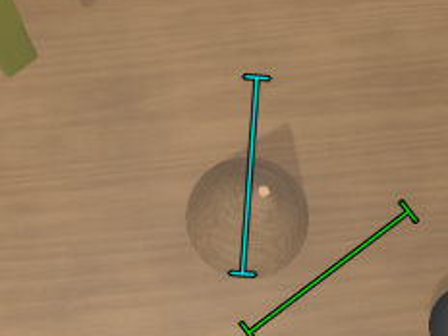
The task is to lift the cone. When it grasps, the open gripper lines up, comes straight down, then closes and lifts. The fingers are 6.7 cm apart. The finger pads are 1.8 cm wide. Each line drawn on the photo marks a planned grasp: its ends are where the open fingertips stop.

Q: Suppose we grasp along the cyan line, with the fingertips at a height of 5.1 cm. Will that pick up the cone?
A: Yes.
